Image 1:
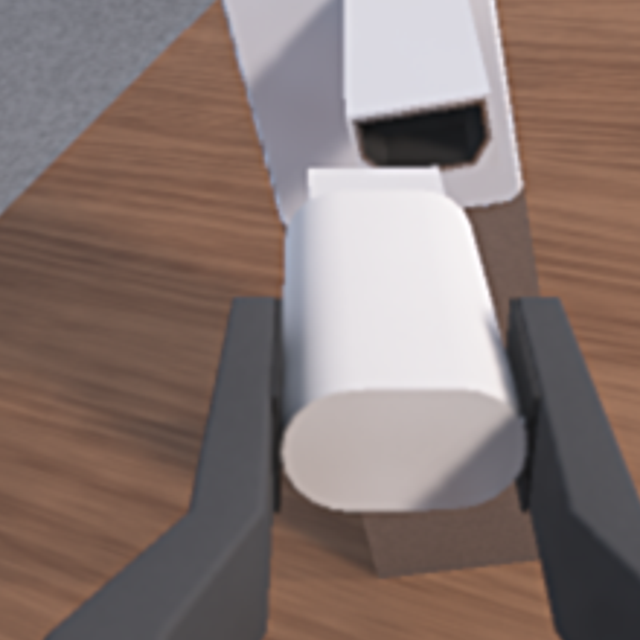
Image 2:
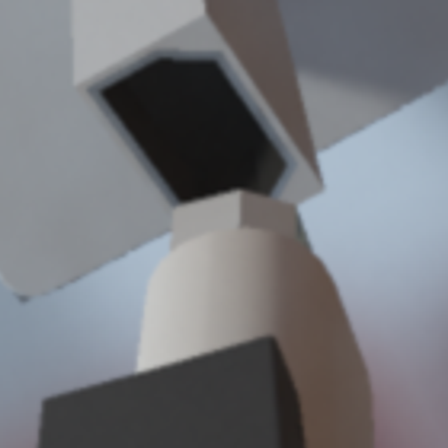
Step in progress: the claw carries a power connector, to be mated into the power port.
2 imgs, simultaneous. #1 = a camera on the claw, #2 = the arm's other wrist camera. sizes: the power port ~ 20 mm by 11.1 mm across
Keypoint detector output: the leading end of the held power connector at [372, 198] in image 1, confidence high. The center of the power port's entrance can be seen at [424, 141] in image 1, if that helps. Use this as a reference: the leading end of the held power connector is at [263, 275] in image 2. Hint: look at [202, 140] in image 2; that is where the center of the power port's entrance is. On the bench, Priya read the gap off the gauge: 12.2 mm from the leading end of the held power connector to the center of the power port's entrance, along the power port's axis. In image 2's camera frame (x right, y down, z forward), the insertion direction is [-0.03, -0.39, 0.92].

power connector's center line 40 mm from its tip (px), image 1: [396, 384]
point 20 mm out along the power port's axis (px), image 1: [434, 222]
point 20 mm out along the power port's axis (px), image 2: [219, 258]
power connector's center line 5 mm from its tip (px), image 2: [262, 307]
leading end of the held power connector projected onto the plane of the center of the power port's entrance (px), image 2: [250, 204]
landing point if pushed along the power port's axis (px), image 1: [370, 150]
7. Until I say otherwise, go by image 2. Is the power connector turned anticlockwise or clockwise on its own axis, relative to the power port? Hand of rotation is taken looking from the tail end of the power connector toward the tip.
clockwise
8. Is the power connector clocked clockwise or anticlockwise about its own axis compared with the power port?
clockwise
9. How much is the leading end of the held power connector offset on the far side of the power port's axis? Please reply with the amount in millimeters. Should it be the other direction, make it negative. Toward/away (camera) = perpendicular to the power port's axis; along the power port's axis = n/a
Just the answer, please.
8.2
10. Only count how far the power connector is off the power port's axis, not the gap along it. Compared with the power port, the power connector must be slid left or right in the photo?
Left
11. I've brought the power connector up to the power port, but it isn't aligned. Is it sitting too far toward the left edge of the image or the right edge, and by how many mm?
The right edge, 3.5 mm
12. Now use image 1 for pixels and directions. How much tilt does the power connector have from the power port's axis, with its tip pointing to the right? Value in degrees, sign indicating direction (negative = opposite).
-3
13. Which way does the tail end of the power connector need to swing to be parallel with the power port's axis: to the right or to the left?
left
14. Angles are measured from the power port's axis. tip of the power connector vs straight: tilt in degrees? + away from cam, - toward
+6°
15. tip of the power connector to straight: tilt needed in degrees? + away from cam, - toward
-6°
